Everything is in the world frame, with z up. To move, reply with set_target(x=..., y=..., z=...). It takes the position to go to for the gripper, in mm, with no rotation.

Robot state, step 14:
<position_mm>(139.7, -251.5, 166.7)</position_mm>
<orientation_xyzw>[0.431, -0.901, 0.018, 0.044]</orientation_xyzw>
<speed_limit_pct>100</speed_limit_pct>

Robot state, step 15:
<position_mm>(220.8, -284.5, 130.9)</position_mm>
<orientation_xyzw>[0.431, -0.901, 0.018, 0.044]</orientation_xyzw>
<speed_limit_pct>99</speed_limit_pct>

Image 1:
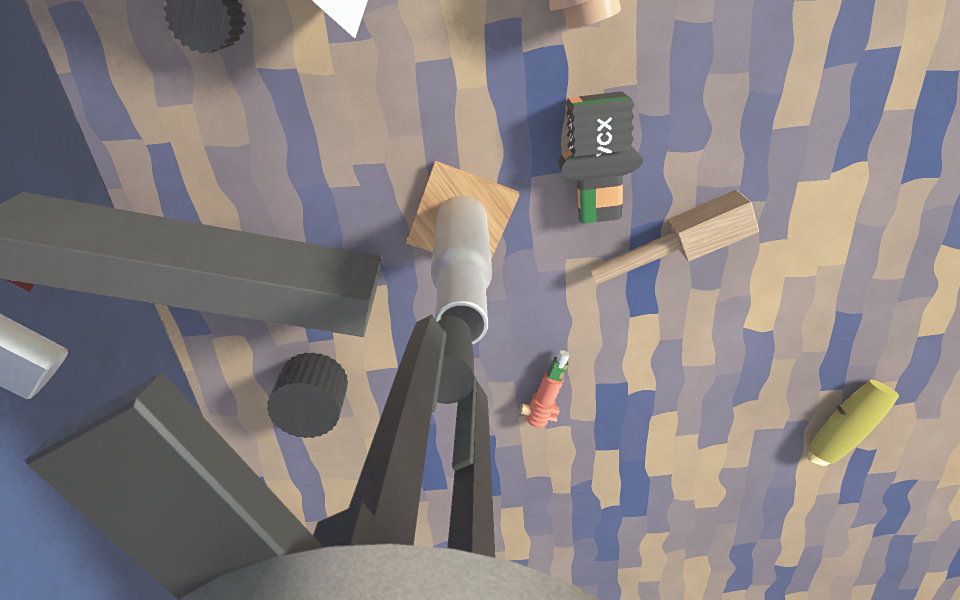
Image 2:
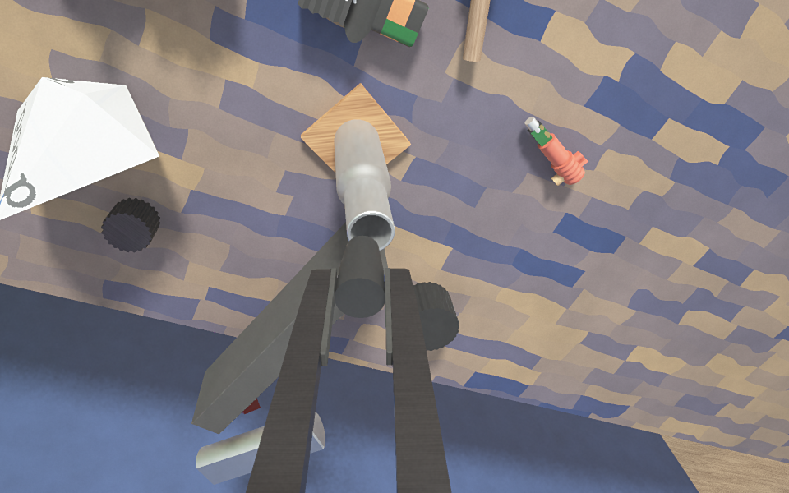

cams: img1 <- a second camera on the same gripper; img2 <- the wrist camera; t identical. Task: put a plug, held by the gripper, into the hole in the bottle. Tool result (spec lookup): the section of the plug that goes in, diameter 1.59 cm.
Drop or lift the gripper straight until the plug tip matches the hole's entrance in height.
set_target(x=220.8, y=-284.5, z=121.6)

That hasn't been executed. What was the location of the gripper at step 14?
(139.7, -251.5, 166.7)

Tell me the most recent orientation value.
[0.431, -0.901, 0.018, 0.044]
